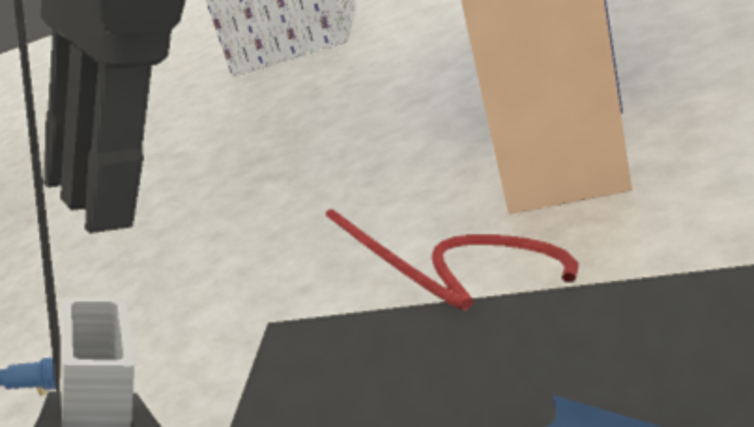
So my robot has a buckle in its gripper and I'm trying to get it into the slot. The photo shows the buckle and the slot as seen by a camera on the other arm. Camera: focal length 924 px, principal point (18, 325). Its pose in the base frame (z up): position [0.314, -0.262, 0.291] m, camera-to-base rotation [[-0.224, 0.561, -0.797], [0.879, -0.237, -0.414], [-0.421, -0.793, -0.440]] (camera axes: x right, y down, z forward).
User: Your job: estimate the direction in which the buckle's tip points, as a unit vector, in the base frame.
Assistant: [0.03, -0.46, -0.89]
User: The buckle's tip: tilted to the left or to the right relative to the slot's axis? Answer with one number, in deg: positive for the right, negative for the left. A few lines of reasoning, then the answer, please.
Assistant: Tip at (86, 204)
20 mm back along its center line: (97, 78)
If it were straight, that would be at (90, 75)
The difference has a component of 6.9 px to the right
At about 6.9 px/mm, that's 6.9 / 6.9 = 1.0 mm
Its back end leans asin(1.0 / 20) = 3° that way, so its tip points to the left
So: -3
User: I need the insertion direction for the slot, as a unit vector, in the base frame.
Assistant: [0.12, -0.40, -0.91]
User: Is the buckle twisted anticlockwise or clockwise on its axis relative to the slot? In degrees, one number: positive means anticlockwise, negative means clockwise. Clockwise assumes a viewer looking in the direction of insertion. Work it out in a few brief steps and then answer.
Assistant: Across its tip, its midline runs from (64, 207) to (108, 201)
Matched to the slot, that would run from (62, 203) to (110, 205)
So it's rolled about 23° anticlockwise
So: 23
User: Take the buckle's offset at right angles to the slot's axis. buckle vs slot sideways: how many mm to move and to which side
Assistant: 2.3 mm, right
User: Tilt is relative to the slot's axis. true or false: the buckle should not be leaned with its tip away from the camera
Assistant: true
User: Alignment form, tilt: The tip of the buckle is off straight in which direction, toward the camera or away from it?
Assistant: The tip is off straight by 5° away from the camera.
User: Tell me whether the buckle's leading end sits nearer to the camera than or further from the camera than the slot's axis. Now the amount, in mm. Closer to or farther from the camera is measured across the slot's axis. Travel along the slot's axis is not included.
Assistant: 5.8 mm nearer
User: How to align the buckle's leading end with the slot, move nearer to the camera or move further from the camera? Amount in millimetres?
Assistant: 5.8 mm further
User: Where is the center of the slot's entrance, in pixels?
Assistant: (96, 329)
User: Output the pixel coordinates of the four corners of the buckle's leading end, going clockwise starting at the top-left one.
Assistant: (42, 183), (84, 177), (134, 227), (89, 234)
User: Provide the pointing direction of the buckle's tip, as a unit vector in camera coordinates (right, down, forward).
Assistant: [-0.04, 0.83, 0.55]
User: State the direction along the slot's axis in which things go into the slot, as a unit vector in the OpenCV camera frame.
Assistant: [0.00, 0.88, 0.47]
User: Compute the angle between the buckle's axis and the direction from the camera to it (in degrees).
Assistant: 64
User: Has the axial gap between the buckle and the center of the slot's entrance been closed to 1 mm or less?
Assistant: no
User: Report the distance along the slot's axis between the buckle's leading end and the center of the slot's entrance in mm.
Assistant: 25.2 mm
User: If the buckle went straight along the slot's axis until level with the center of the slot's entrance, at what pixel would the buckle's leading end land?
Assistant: (82, 344)
